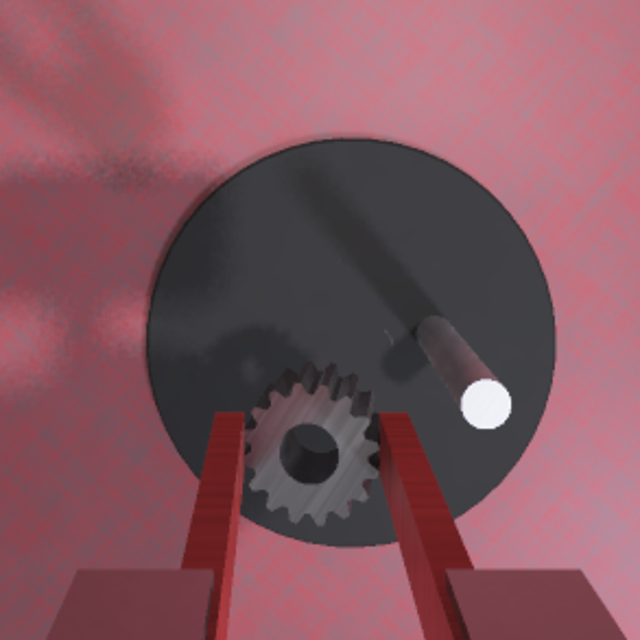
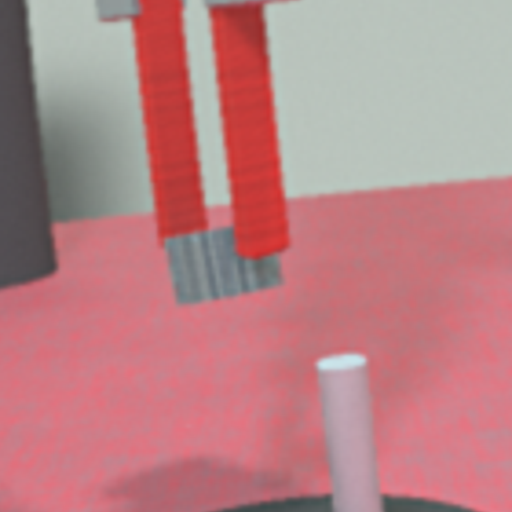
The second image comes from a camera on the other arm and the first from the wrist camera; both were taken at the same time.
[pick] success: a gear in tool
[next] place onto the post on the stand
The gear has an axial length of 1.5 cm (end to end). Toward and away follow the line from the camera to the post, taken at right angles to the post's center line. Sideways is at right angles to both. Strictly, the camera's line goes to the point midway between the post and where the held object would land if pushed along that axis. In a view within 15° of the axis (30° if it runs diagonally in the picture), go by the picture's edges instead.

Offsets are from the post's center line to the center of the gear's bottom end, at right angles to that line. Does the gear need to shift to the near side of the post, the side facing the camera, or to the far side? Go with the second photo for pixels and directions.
near

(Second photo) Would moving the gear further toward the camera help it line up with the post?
Yes

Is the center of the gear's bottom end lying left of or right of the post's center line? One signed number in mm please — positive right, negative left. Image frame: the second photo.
-21.5

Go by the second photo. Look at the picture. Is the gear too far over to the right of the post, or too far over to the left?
left
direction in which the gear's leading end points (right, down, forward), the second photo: [0.18, 0.98, 0.12]
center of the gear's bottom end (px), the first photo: [319, 425]

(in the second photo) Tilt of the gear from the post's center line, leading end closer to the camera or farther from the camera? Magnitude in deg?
8.9° closer

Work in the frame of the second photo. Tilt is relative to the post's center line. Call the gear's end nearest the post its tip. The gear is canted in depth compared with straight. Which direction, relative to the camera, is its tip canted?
Toward the camera
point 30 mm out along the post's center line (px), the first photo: [532, 467]
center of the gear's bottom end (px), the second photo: [230, 294]
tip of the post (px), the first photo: [486, 404]
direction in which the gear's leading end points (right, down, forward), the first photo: [0.17, 0.04, 0.98]
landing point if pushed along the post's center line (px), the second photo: [236, 342]
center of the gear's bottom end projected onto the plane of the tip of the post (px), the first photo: [316, 405]
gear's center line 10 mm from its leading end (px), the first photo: [312, 444]
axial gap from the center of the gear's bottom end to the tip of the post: 10.8 mm
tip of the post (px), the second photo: [341, 362]
